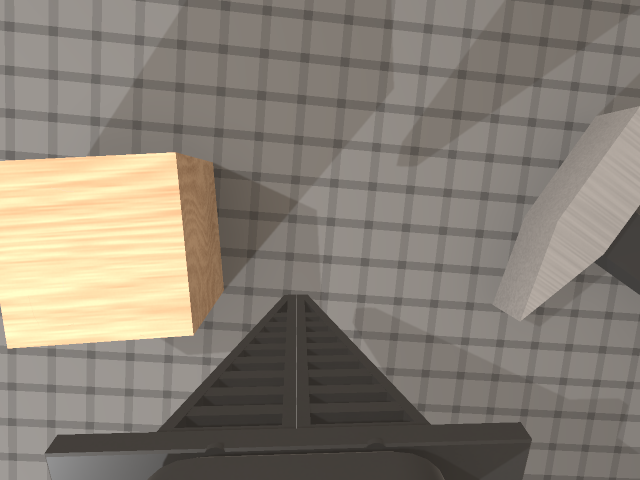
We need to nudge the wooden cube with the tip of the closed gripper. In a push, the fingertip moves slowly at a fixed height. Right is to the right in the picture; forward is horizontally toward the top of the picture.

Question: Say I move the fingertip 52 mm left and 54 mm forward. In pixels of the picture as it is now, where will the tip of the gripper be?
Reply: [160, 170]

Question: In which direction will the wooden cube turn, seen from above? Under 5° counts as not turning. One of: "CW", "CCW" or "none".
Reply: CCW

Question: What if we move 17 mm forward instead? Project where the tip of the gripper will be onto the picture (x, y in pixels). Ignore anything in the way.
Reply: [295, 263]
